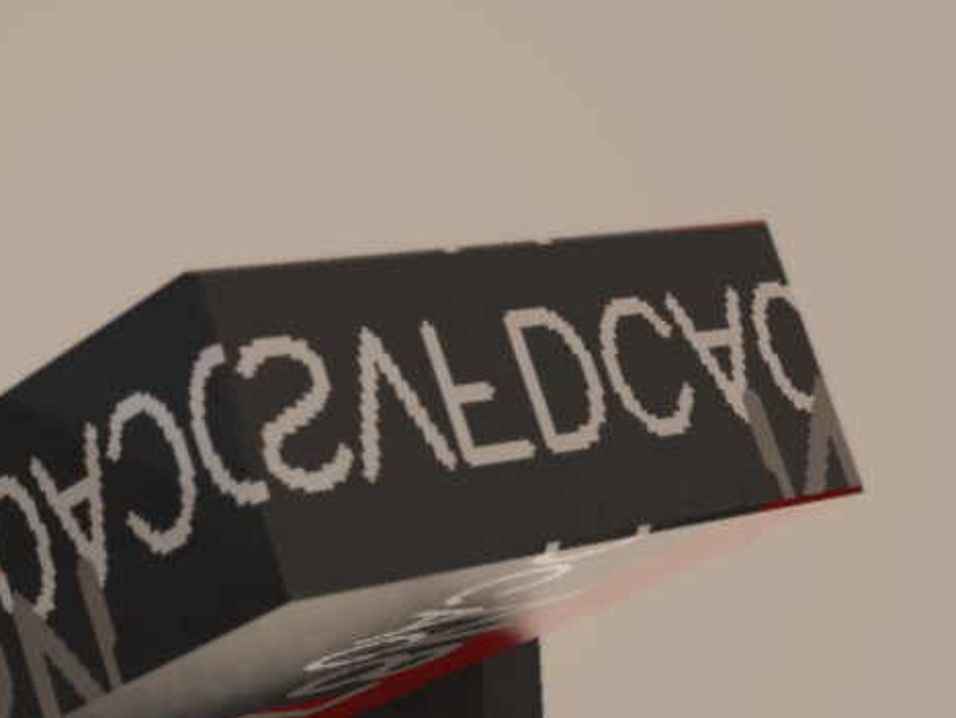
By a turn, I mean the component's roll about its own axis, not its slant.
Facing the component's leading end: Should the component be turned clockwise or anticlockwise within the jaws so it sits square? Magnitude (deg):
22 degrees clockwise
